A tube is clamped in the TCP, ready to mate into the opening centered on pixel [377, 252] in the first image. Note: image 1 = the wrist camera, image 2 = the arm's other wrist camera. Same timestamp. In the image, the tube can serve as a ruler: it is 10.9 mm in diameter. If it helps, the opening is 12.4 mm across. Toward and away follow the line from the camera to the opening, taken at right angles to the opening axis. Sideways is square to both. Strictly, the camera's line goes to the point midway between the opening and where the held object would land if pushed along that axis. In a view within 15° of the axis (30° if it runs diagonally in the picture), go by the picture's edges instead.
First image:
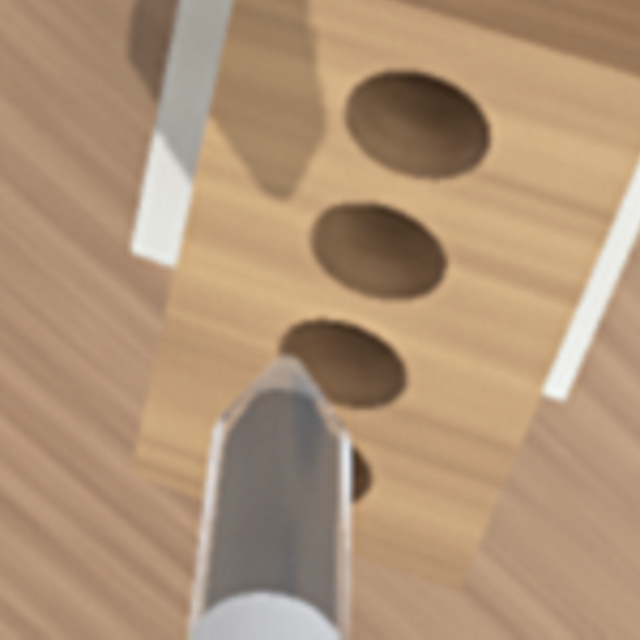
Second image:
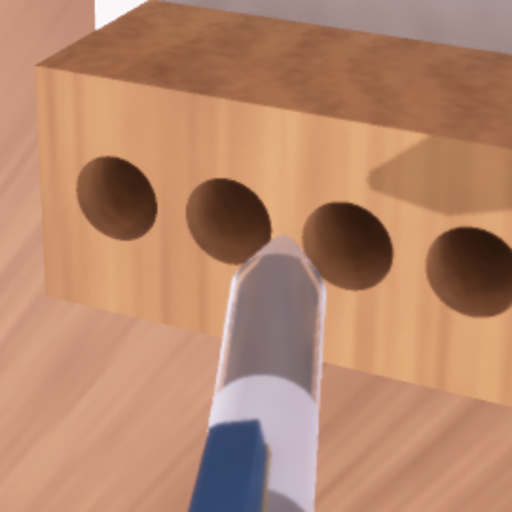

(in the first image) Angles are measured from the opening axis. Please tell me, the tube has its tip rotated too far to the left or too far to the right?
Too far to the left.
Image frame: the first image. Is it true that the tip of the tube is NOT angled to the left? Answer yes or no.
no
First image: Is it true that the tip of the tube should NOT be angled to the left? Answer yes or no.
yes
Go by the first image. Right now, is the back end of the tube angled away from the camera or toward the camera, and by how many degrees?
Toward the camera, 19.4 degrees
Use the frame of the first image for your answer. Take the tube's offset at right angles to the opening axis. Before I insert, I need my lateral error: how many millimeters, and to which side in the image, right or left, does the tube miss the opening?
4.9 mm, left
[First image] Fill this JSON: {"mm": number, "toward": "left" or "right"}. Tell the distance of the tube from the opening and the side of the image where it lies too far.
{"mm": 4.9, "toward": "left"}
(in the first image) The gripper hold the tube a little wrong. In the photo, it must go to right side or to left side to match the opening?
Right side
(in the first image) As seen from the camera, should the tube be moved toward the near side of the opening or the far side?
near
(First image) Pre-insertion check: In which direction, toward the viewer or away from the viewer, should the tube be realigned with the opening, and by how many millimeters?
Toward the viewer, 4.0 mm
